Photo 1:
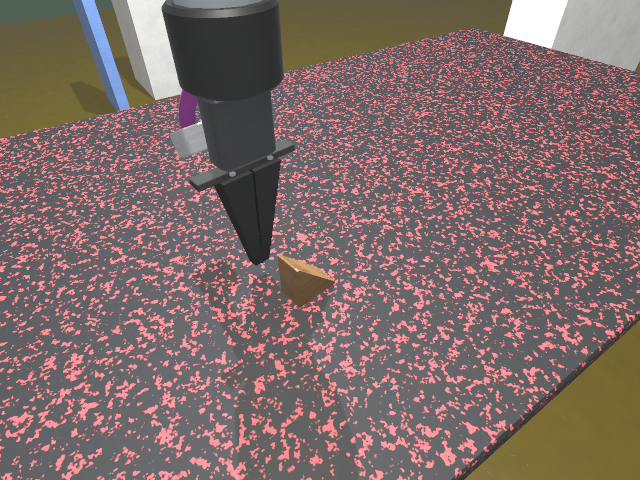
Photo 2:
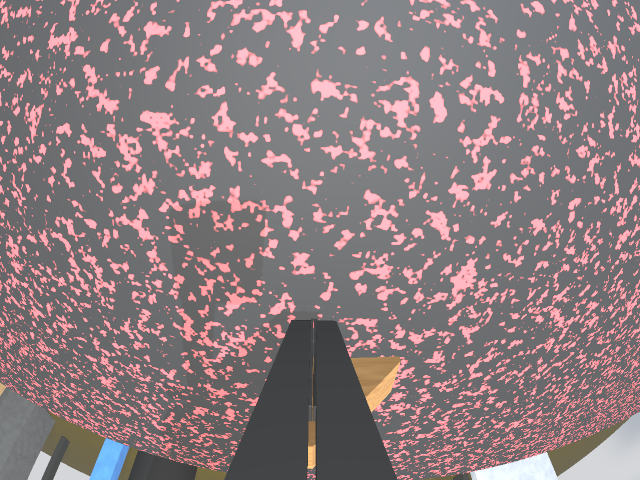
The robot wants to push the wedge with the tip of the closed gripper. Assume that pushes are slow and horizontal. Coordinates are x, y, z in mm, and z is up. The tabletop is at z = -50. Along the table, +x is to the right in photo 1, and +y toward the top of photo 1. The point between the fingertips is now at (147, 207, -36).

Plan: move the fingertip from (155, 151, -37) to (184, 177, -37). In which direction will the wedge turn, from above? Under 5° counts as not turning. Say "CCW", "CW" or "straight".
straight
